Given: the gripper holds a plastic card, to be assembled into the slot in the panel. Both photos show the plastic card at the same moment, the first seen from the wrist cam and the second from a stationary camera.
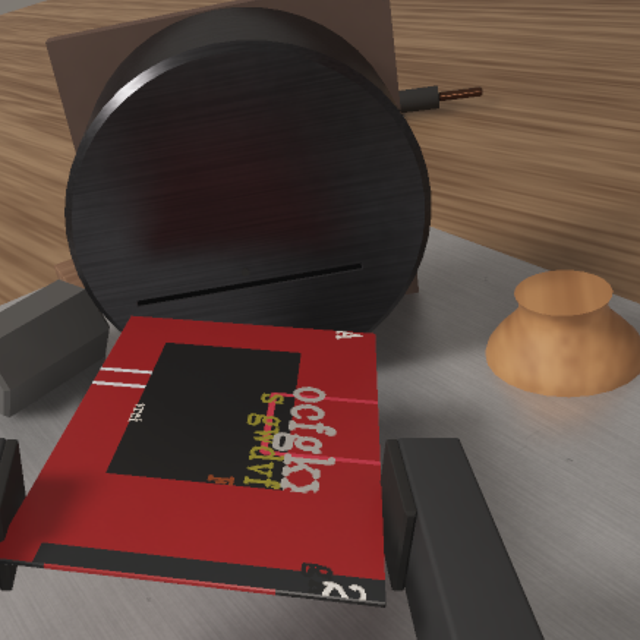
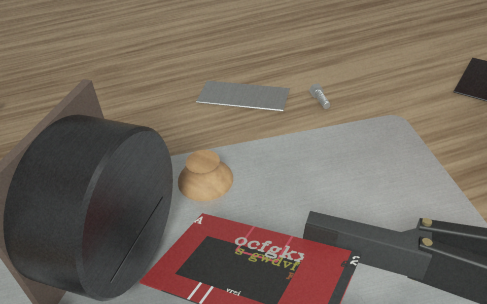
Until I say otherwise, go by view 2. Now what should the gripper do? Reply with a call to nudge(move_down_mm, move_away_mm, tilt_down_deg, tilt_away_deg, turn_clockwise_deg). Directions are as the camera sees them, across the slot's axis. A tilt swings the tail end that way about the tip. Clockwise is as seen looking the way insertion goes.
nudge(0.0, 0.0, -2, 10, -11)

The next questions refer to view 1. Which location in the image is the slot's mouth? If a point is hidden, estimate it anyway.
[248, 285]

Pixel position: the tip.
[251, 326]

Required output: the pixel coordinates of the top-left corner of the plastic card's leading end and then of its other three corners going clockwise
[137, 315], [368, 332], [368, 336], [137, 319]

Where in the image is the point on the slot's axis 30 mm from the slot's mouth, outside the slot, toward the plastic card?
[252, 351]

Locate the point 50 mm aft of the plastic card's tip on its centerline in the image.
[219, 443]

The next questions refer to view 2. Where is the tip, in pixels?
[173, 245]

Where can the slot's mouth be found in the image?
[138, 236]

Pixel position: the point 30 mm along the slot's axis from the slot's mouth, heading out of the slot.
[193, 250]

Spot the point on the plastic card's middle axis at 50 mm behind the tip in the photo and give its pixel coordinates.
[264, 272]

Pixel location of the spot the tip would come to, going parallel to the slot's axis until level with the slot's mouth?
[138, 236]

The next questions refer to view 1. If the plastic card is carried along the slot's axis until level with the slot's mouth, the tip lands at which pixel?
[248, 285]
